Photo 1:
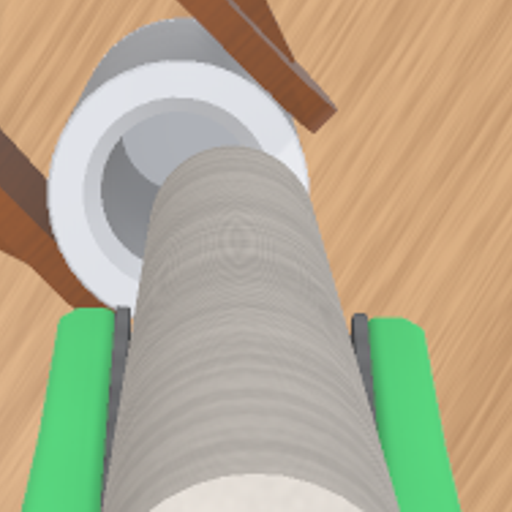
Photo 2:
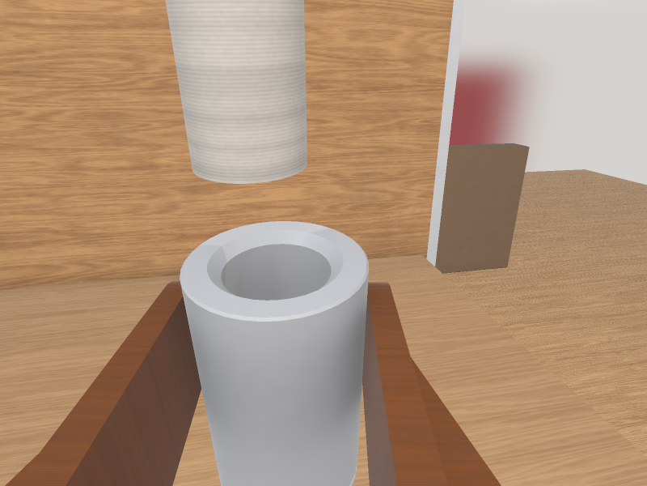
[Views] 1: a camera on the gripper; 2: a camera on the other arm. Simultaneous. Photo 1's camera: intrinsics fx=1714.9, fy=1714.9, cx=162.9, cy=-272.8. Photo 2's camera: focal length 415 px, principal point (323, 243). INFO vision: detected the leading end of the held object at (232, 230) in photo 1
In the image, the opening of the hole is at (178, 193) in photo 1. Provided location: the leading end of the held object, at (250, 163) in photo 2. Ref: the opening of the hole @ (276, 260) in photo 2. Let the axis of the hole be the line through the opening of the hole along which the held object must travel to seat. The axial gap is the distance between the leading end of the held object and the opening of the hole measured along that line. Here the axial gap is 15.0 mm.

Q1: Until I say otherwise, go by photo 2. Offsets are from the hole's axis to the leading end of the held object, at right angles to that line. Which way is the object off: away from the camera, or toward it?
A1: away
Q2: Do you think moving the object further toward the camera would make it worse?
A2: No
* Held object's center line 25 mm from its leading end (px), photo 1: (236, 288)
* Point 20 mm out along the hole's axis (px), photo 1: (174, 231)
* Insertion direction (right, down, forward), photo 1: [0.03, 0.07, 1.00]
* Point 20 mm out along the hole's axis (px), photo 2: (268, 141)
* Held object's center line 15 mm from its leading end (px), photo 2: (242, 63)
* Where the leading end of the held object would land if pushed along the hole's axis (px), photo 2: (258, 245)
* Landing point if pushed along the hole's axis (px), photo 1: (231, 201)
